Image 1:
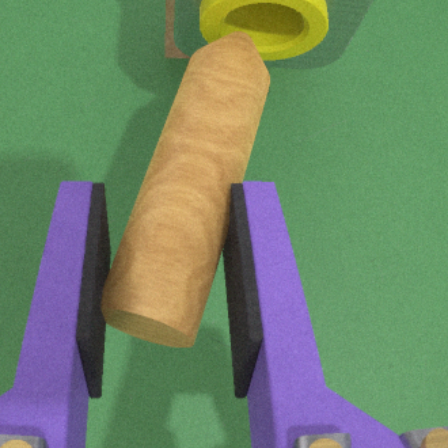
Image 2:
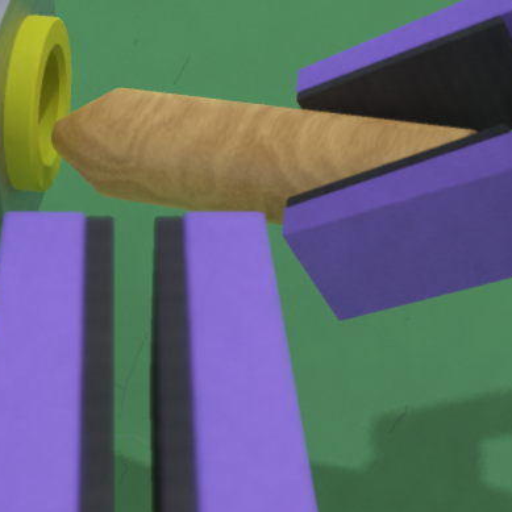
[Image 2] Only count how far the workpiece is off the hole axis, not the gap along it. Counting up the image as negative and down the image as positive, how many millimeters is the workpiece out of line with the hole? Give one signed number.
+4.5 mm

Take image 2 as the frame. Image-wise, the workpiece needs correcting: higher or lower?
Higher

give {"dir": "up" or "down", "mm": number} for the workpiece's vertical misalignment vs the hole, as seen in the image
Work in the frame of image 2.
{"dir": "down", "mm": 4.5}

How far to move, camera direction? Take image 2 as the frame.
2.6 mm away from the camera.

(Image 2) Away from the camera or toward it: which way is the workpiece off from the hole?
toward

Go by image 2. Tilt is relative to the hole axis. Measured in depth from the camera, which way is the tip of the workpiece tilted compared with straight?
Away from the camera

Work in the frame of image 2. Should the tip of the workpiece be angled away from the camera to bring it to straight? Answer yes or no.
no

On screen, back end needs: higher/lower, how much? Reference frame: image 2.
Higher, 1.9°

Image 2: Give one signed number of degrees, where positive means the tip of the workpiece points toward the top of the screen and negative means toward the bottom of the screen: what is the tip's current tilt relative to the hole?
1.9

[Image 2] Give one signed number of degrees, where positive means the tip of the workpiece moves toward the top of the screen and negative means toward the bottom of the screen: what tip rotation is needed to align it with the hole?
-1.9
